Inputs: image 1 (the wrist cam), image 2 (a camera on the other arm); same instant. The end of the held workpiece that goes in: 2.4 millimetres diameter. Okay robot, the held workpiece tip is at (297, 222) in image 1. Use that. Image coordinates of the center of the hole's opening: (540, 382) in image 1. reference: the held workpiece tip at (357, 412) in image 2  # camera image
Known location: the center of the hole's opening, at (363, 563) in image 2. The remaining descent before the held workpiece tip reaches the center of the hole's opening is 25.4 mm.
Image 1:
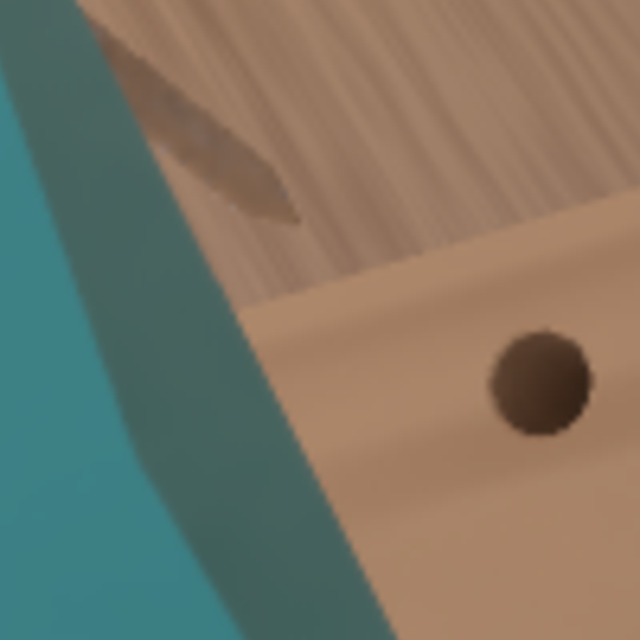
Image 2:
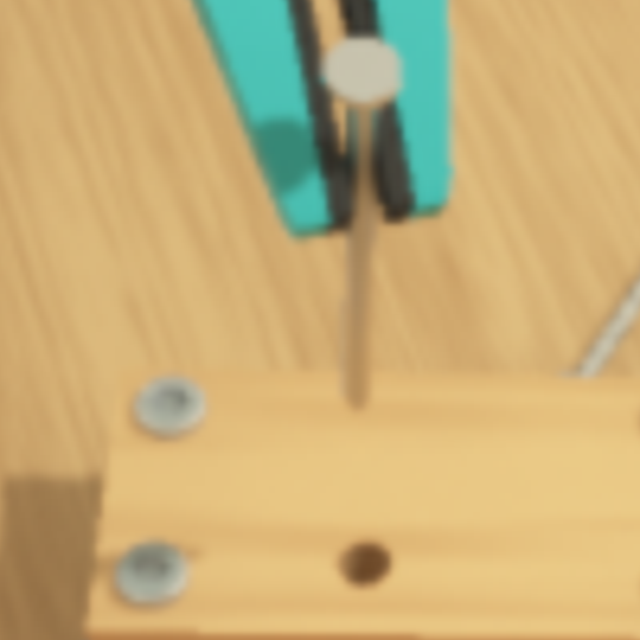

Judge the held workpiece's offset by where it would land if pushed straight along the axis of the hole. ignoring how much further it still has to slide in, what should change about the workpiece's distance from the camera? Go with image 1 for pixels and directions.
make it closer

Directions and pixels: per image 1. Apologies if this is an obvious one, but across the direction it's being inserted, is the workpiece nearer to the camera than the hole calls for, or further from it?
further

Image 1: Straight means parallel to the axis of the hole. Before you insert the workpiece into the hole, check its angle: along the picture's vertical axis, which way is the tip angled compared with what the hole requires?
Down

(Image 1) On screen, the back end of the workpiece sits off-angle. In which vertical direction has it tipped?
Up

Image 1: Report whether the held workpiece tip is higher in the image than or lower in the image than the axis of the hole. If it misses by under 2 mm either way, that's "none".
none

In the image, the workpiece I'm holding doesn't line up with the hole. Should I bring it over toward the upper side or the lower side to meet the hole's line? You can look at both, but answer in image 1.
lower

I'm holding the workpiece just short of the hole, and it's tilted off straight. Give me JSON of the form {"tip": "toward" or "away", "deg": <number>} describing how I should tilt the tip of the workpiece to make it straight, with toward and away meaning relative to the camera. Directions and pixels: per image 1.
{"tip": "away", "deg": 8.2}

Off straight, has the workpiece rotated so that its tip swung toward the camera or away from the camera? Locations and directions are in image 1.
Toward the camera
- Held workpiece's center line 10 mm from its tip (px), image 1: (176, 124)
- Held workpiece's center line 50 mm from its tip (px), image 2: (362, 99)
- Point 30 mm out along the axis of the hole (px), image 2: (356, 371)
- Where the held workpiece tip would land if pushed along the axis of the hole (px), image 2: (363, 572)
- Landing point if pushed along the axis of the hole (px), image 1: (535, 362)
